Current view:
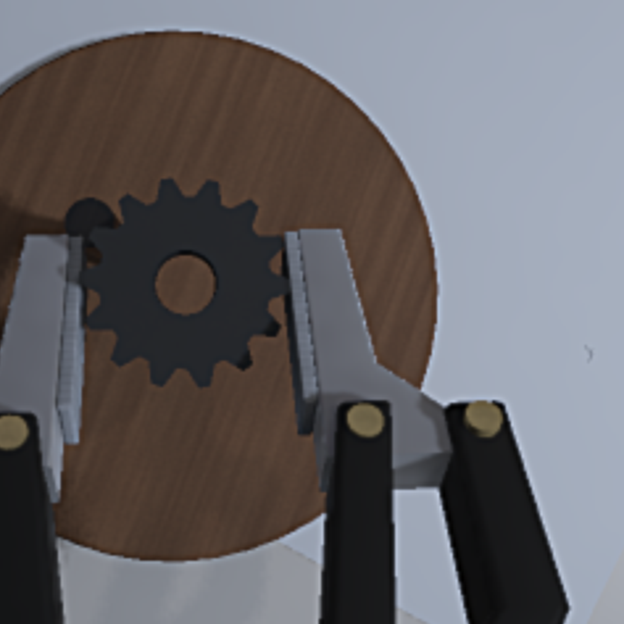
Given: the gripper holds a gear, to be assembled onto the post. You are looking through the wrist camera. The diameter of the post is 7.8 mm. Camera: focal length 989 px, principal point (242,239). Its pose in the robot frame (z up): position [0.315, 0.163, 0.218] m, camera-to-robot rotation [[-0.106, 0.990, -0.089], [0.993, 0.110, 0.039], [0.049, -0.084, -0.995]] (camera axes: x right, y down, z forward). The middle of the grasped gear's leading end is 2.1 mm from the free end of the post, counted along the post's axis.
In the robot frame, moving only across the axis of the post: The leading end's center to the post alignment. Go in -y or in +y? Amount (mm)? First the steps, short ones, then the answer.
Move right ≈ -14.9 mm, along [-0.11, 0.99, 0.00]
Move down in the image ≈ -9.7 mm, along [0.99, 0.11, 0.00]
y: -14.9 × 0.99 + -9.7 × 0.11 = -15.8 mm
Final answer: -y, 15.8 mm

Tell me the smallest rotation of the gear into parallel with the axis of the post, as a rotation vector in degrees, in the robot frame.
[1, 0, 0]

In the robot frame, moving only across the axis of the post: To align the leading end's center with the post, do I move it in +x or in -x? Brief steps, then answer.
Move right ≈ -14.9 mm, along [-0.11, 0.99, 0.00]
Move down in the image ≈ -9.7 mm, along [0.99, 0.11, 0.00]
x: -14.9 × -0.11 + -9.7 × 0.99 = -8.0 mm
Final answer: -x

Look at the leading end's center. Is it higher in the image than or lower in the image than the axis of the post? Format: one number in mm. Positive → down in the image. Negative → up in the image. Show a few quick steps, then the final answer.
Leading end at (185,284), post at (89,222)
Gap along the axis ≈ 2.1 mm
Pushed straight on, it lands at (185,285)
Its miss has a component of 62.3 px down in the image
Scale that way ≈ 6.43 px/mm
Offset = 62.3 / 6.43 = 9.7 mm
Final answer: 9.7

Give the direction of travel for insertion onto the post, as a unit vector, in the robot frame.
[0.00, 0.00, -1.00]

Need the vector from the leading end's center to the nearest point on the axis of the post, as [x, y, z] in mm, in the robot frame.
[-8.1, -15.8, 0.0]

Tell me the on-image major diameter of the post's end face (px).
51 px

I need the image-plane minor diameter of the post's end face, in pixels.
50 px

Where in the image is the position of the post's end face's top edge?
(89,197)

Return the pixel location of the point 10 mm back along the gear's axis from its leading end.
(185,282)

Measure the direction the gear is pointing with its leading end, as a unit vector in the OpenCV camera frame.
[-0.06, 0.08, 1.00]

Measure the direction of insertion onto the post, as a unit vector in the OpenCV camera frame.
[-0.05, 0.08, 1.00]
